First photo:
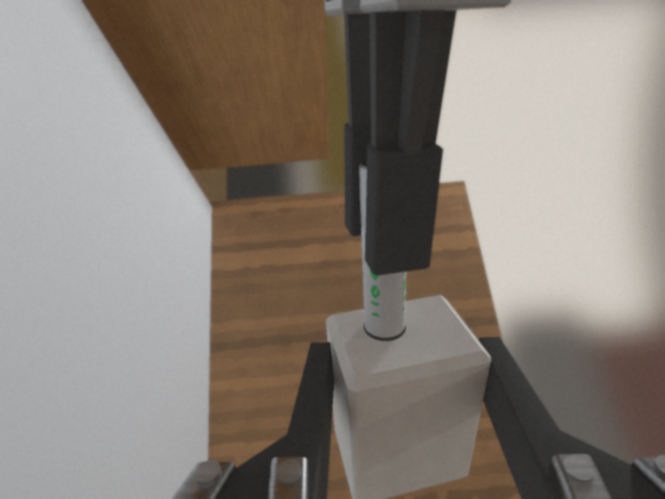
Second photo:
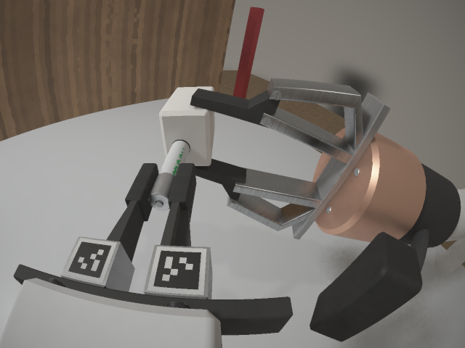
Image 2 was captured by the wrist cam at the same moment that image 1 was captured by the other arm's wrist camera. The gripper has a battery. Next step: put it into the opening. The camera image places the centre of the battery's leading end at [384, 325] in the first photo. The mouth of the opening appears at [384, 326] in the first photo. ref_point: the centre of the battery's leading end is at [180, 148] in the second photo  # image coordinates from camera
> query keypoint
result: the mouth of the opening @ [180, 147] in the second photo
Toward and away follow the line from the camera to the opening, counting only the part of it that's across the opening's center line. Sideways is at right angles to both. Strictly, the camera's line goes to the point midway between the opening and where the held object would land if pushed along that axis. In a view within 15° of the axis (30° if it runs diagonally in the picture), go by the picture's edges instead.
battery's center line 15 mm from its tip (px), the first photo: [384, 277]
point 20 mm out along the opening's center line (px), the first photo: [385, 263]
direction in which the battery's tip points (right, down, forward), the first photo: [0.07, 0.88, 0.46]
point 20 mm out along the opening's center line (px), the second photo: [174, 168]
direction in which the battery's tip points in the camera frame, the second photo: [0.02, -0.61, 0.79]
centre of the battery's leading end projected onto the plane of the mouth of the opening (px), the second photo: [180, 147]
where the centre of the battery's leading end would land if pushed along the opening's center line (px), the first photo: [384, 326]

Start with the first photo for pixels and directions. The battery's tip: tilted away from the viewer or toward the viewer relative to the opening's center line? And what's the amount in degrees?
toward, 2°

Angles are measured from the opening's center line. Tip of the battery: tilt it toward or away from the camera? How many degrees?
Away, 2°

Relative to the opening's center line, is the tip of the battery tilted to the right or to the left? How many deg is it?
right, 1°

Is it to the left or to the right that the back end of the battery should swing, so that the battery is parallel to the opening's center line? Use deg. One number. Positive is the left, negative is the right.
-1

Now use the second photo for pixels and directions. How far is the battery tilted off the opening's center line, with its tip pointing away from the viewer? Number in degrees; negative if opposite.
-1
